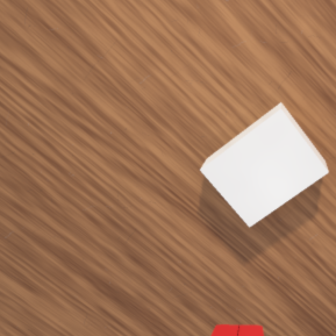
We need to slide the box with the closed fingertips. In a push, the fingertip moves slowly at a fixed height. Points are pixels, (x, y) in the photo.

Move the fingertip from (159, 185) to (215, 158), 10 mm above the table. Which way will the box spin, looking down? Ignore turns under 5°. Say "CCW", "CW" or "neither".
CW
